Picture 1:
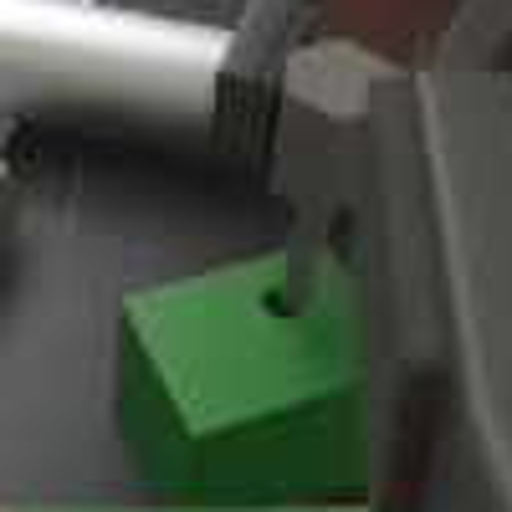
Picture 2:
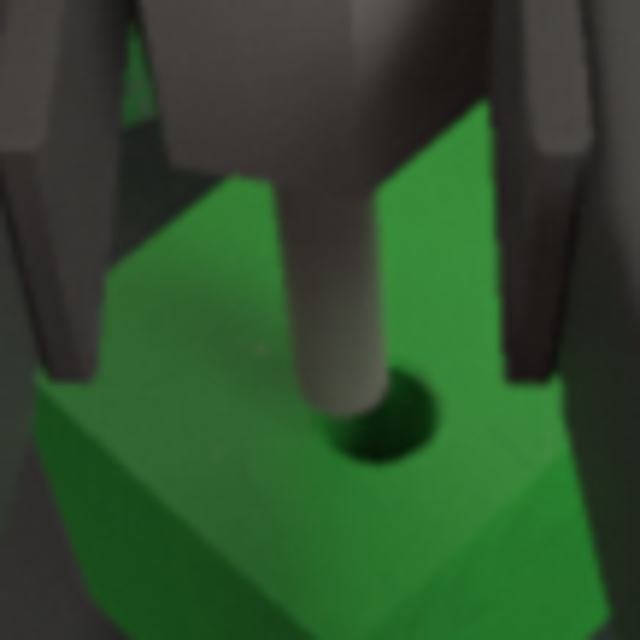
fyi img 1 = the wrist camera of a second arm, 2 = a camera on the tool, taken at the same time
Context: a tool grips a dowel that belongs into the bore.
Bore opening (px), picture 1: [283, 301]
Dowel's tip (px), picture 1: [295, 297]
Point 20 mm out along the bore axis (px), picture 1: [299, 222]
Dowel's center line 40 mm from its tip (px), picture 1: [331, 125]
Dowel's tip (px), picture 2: [341, 379]
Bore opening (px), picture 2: [377, 410]
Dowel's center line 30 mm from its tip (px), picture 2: [312, 52]
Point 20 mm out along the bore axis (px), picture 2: [365, 217]
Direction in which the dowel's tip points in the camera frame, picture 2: [0.04, 0.73, 0.68]
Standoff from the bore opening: 2.8 mm
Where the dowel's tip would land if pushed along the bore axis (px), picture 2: [343, 403]
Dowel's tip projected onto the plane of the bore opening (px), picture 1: [293, 307]
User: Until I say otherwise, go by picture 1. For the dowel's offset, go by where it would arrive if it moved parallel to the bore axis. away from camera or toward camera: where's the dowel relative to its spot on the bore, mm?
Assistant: toward camera, 0.9 mm
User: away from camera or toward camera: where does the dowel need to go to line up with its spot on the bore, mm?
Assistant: away from camera, 0.9 mm
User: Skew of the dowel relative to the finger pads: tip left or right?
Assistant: Left
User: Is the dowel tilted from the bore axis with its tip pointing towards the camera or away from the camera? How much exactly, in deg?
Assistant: 0°
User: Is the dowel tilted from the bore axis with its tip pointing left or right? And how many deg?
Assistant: 0°
